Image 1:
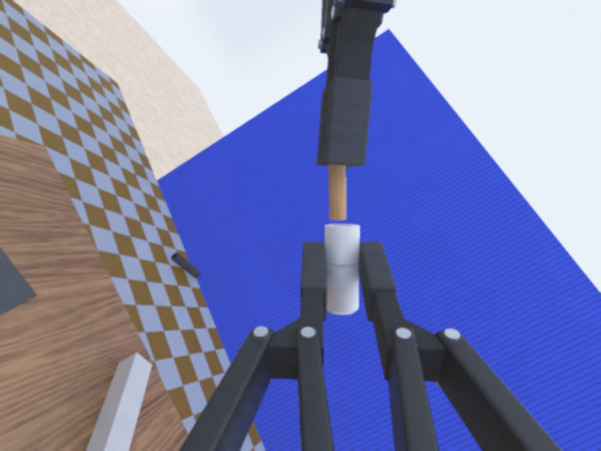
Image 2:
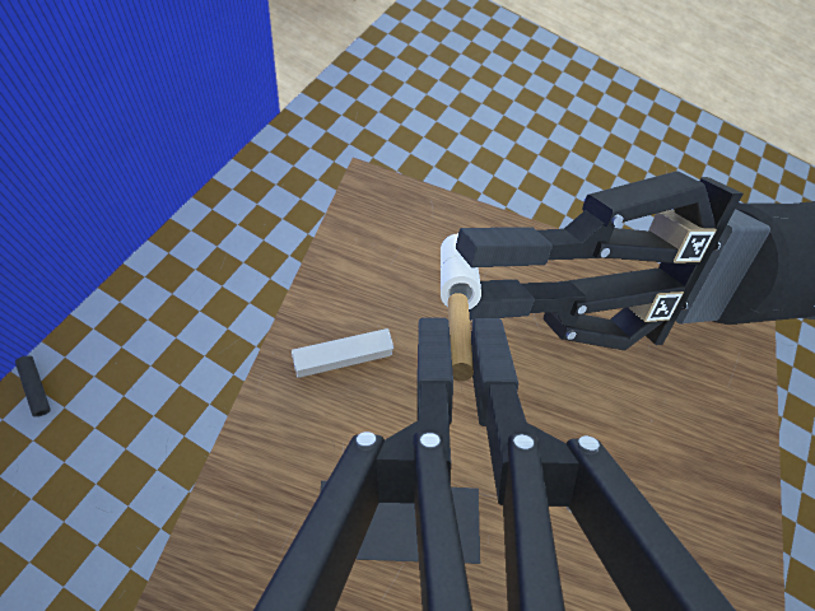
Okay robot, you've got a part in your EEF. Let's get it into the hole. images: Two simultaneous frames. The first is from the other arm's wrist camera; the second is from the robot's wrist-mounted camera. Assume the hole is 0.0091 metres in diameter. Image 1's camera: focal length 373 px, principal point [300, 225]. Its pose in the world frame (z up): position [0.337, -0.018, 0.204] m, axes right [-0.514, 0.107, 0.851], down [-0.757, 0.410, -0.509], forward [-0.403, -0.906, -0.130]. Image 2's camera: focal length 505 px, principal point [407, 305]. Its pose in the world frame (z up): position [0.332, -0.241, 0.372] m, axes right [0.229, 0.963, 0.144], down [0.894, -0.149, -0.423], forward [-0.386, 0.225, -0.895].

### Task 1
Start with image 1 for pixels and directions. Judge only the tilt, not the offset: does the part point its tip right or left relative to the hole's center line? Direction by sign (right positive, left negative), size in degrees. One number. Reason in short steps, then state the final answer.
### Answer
Tip at [337, 219]
20 mm back along its center line: [337, 176]
If it were straight, that would be at [338, 176]
The difference has a component of 0.8 px left
At about 2.15 px/mm, that's 0.8 / 2.15 = 0.4 mm
Its back end leans asin(0.4 / 20) = 1° that way, so its tip points right
So: +1
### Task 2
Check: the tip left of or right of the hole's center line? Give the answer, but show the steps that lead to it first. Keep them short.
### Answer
Tip at [337, 219], hole at [342, 225]
Gap along the axis ≈ 2.7 mm
Pushed straight in, it lands at [337, 225]
Its miss has a component of 4.5 px left
Scale that way ≈ 2.13 px/mm
Offset = 4.5 / 2.13 = 2.1 mm
So: Left
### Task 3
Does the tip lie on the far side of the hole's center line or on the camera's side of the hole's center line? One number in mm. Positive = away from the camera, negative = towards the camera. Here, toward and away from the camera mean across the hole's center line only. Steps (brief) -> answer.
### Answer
Image 1: tip at [337, 219], hole at [342, 225]
Image 2: tip at [458, 301], hole at [460, 294]
Let g be the gap along the axis, d the offset away from image 1's camera, and s the offset to the right in image 1
s ≈ -2.1 mm
In image 1 it looks 2.8 mm out along the axis: 1.0 g + 0.09 d = 2.8
In image 2 it looks -1.3 mm across the axis (right is positive): -0.95 d + 0.32 s = -1.3
Solving: g = 2.7 mm, d = 0.7 mm
So: +0.7
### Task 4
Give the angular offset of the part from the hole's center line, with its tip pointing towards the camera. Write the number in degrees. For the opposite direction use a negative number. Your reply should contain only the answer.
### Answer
0
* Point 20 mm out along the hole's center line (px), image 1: [342, 182]
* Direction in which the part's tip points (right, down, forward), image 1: [0.02, 1.00, 0.09]
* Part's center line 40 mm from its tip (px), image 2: [461, 368]
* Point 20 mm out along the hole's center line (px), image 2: [462, 322]
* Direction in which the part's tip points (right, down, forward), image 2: [0.06, -0.55, 0.83]
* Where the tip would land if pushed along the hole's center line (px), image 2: [457, 298]
